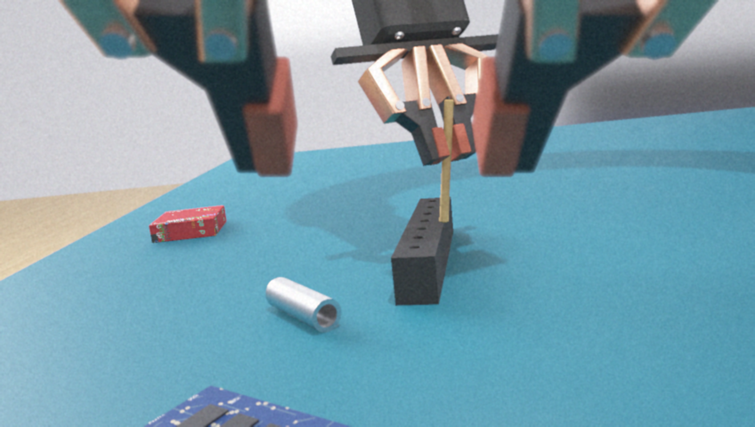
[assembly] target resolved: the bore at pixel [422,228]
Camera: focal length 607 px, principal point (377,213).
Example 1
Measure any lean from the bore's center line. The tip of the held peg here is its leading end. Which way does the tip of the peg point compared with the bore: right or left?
Left

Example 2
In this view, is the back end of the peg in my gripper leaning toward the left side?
No

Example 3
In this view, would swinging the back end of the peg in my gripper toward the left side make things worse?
No

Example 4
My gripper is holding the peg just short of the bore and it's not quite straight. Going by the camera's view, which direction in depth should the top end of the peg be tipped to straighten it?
Toward the camera

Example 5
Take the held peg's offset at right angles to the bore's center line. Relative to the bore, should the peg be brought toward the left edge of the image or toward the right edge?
It should be brought toward the left edge.

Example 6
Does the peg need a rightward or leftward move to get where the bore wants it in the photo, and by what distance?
Leftward, 12 mm
